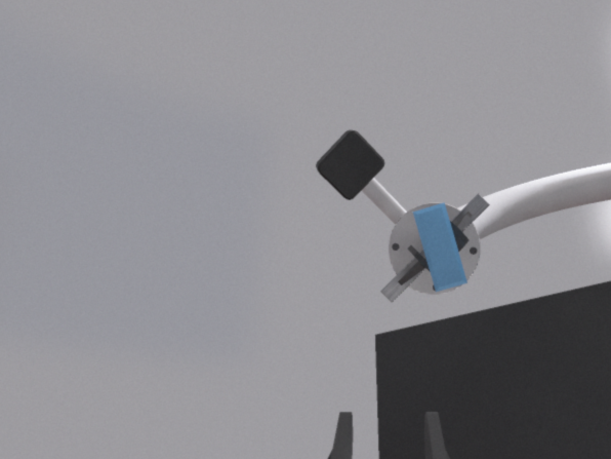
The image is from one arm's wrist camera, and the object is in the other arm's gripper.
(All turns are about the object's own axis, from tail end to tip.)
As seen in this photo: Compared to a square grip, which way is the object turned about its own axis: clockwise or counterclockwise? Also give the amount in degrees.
29° clockwise

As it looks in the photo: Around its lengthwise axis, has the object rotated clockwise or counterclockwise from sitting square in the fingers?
clockwise

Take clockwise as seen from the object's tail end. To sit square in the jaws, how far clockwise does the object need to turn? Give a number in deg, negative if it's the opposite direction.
29

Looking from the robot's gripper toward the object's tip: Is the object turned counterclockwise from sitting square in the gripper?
yes
